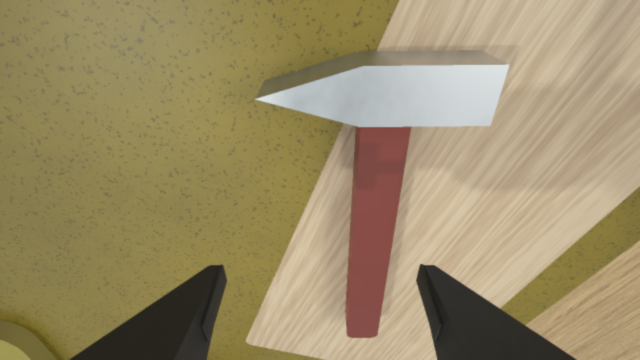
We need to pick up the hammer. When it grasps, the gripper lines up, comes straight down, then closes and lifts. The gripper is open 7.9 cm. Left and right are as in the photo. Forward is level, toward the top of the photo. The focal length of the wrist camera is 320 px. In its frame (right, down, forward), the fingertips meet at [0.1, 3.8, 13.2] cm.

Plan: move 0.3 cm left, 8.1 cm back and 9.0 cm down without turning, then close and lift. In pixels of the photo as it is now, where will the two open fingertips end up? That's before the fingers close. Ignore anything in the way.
[267, 250] and [367, 249]

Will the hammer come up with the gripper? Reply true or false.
false

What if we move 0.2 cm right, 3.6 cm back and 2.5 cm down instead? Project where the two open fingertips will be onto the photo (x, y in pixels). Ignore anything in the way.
[251, 280] and [398, 280]

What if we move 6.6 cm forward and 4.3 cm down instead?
[224, 78] and [418, 78]
